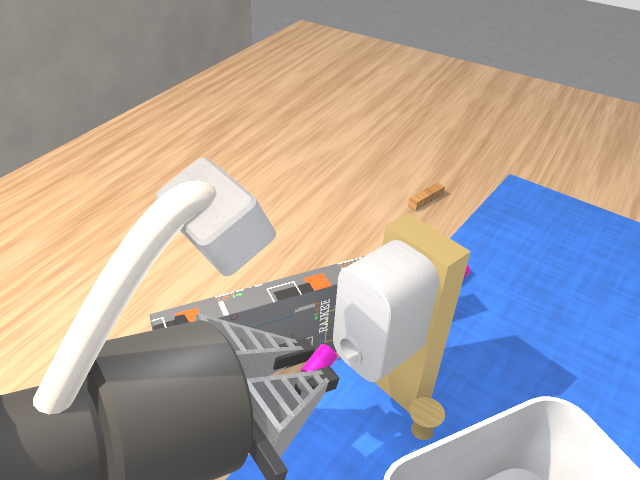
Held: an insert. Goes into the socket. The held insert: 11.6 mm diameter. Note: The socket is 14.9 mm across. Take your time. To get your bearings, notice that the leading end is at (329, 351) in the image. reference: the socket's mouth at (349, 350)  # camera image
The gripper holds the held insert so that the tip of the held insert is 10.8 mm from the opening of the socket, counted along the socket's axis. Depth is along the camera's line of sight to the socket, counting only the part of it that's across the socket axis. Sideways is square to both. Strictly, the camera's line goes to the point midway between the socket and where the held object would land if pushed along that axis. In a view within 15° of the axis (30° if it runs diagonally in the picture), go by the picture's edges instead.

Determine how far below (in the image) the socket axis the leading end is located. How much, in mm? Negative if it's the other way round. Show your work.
Leading end at (329, 351), socket at (349, 350)
Gap along the axis ≈ 10.8 mm
Pushed straight in, it lands at (343, 341)
Its miss has a component of 10.8 px up in the image
Scale that way ≈ 1.82 px/mm
Offset = 10.8 / 1.82 = 5.9 mm
So: -5.9
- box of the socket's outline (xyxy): [340, 338, 358, 362]
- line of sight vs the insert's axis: 71°
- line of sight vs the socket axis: 60°
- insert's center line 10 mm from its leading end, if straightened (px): (315, 360)
